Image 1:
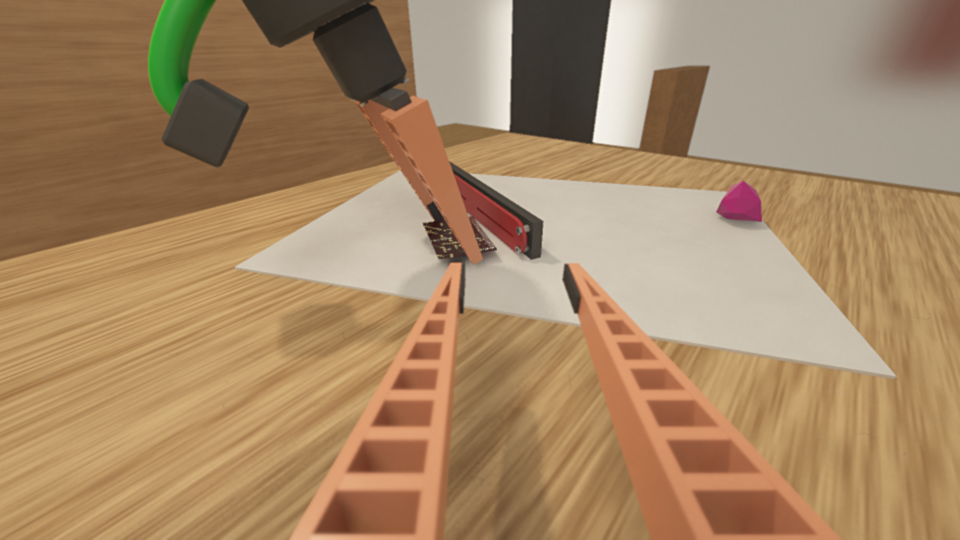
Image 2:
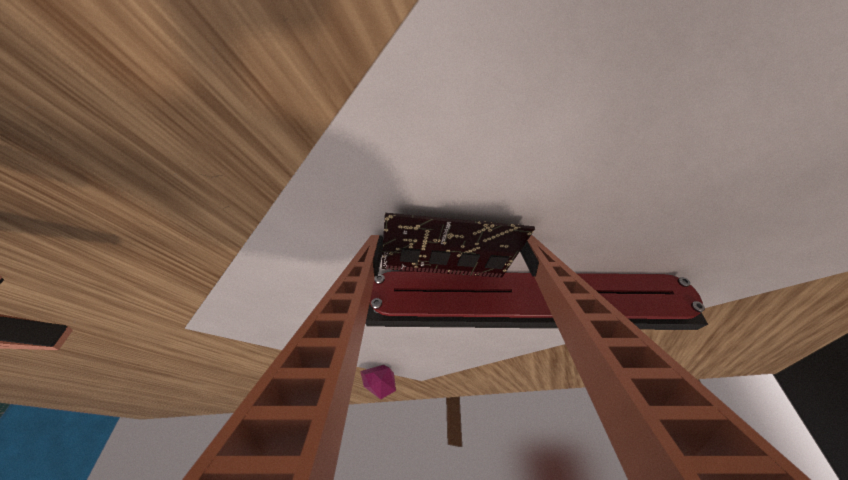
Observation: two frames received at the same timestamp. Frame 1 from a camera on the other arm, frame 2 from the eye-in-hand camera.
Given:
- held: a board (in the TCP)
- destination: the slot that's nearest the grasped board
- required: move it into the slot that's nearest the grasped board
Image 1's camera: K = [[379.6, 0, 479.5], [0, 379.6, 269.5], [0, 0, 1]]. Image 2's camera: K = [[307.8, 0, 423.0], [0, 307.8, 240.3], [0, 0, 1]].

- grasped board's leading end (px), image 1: (483, 231)
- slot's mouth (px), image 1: (493, 221)
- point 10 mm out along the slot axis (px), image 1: (481, 223)
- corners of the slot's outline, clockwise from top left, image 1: (477, 206), (513, 235), (513, 238), (477, 209)
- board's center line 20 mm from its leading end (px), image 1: (457, 235)
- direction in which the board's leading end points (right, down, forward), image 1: [0.96, -0.16, 0.24]
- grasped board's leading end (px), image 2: (443, 272)
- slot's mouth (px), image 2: (452, 290)
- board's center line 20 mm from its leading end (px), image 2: (451, 250)
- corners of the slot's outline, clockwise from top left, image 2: (395, 287), (510, 289), (511, 292), (394, 291)
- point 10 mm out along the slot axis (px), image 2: (454, 280)
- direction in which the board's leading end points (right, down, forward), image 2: [-0.14, 0.59, 0.79]
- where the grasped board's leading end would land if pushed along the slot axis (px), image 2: (442, 283)
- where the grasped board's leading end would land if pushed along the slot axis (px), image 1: (496, 228)
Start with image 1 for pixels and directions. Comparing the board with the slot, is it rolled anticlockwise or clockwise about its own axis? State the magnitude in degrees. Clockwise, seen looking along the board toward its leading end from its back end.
1 degree anticlockwise
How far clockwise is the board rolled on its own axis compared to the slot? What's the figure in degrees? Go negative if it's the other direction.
-1
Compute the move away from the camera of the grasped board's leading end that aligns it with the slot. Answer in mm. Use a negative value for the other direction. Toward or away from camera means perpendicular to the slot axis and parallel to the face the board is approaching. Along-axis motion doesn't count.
3.3
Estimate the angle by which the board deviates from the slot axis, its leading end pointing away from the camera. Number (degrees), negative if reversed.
-7
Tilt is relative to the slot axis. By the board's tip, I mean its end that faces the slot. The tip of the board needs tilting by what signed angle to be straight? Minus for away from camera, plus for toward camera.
-7°
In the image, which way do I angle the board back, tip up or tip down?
Tip up
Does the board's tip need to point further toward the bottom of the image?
No
